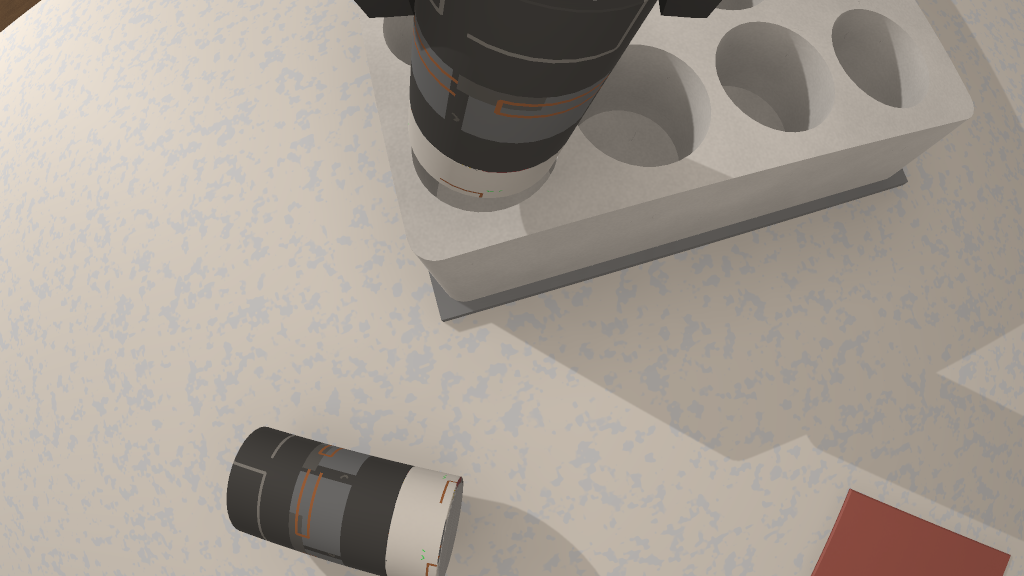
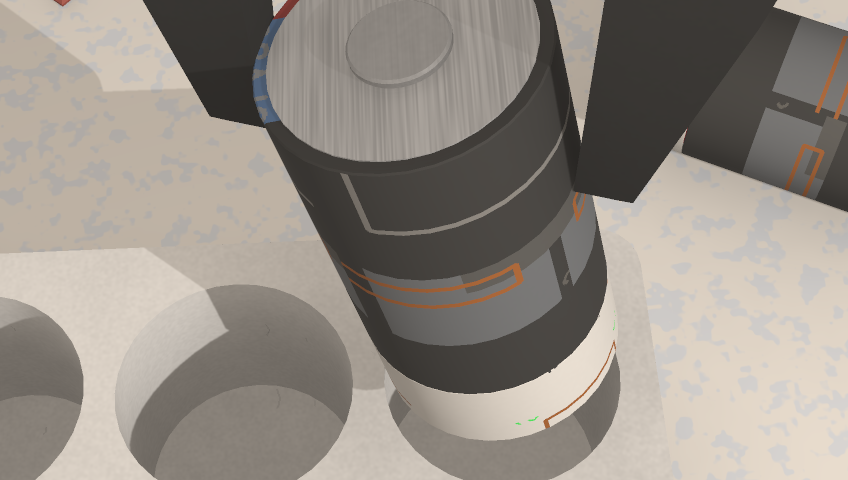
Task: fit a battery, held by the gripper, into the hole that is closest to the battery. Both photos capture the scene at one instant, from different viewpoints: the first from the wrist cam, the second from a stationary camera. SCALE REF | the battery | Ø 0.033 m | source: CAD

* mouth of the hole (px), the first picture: [484, 142]
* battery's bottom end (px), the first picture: [485, 127]
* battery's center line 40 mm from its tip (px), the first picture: [522, 10]
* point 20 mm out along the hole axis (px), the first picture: [476, 98]
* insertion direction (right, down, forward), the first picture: [0.02, 0.21, 0.98]
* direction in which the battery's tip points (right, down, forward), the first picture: [-0.20, 0.21, 0.96]
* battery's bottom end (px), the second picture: [500, 334]
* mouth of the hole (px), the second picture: [502, 375]
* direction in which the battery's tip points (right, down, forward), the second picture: [0.22, 0.55, 0.81]
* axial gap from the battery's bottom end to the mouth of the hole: 10.0 mm
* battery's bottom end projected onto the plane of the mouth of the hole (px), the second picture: [497, 366]
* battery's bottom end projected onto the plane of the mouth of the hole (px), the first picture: [489, 147]

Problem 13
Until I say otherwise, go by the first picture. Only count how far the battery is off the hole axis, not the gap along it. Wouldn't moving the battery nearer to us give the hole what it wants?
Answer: No

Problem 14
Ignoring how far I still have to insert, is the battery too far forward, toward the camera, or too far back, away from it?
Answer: It's too far forward.

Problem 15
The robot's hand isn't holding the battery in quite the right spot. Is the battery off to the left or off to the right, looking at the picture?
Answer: It's off to the right.

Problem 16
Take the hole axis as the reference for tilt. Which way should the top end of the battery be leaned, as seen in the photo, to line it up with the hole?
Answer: Left

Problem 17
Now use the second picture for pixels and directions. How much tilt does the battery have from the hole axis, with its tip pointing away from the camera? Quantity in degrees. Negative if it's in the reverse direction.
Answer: -1
